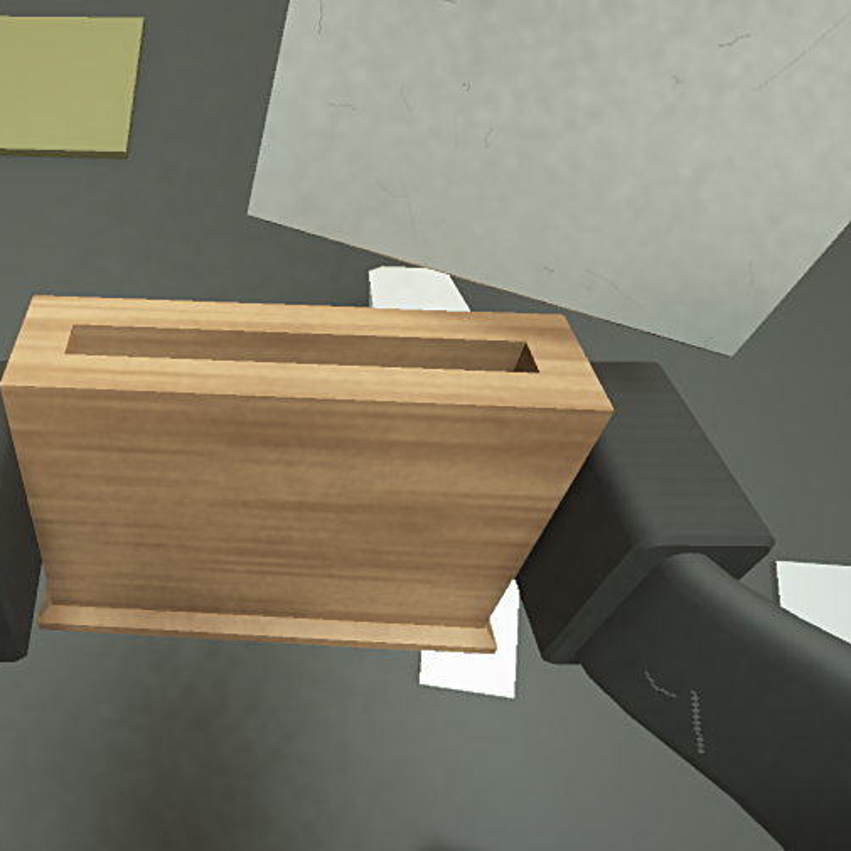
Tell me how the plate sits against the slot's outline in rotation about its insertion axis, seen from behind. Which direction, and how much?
Clockwise, 16.2 degrees
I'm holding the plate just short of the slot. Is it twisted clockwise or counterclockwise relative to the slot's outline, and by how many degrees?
Clockwise, 16.2 degrees.
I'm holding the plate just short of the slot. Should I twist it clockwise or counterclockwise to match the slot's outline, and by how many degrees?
Counterclockwise, 16.2 degrees.
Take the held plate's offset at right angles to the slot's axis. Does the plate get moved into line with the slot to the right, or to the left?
left
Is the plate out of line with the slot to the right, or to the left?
right
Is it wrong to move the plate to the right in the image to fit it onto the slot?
Yes
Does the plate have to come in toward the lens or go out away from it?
in
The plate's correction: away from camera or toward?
Toward the camera.
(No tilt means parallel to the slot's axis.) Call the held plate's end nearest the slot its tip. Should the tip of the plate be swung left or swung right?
It should be swung right.
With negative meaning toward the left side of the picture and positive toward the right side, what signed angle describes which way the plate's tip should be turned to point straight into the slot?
+6.9°
